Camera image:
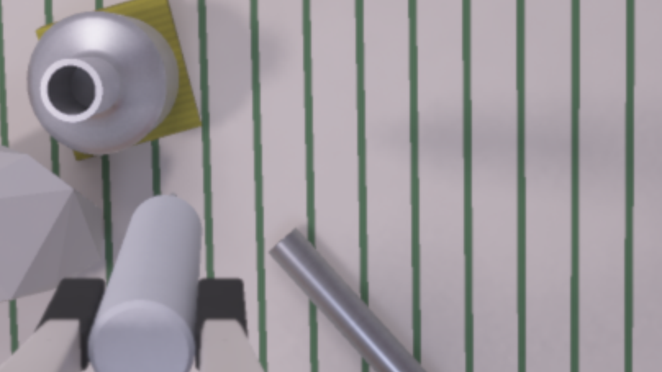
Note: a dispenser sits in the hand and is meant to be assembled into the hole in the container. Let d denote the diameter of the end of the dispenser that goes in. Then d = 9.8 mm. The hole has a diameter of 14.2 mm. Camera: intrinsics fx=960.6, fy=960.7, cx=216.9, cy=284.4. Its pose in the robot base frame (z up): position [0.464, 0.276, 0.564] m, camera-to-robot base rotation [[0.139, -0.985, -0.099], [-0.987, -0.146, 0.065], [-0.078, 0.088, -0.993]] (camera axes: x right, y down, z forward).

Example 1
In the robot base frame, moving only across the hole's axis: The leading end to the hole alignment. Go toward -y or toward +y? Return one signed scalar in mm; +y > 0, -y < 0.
33.2
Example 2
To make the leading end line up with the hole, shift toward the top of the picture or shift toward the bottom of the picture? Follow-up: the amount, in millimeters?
up, 27.4 mm
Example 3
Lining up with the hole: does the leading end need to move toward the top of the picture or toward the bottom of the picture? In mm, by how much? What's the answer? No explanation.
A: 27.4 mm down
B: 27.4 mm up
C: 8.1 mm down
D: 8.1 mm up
B
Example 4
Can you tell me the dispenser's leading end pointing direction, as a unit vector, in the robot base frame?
[0.21, 0.11, -0.97]
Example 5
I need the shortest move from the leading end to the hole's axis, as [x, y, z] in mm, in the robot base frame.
[22.8, 33.2, 5.6]
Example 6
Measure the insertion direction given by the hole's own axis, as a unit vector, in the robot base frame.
[0.15, 0.06, -0.99]
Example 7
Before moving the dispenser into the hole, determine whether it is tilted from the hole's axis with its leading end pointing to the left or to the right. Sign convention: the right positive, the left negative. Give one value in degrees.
-2
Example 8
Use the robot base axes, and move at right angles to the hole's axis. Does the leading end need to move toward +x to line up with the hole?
yes
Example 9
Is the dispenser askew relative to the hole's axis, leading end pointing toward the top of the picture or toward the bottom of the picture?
up
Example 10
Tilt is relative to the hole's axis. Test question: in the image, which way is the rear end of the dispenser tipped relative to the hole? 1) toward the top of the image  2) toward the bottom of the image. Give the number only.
2
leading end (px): [172, 195]
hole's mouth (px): [71, 90]
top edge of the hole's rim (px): [70, 64]
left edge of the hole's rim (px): [46, 90]
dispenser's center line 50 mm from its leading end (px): [163, 244]
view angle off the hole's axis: 11 degrees
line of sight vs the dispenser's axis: 13 degrees
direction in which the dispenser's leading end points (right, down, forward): [0.00, -0.31, 0.95]
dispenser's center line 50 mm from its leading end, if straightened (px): [154, 230]
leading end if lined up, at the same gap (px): [59, 93]
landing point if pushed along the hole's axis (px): [177, 186]
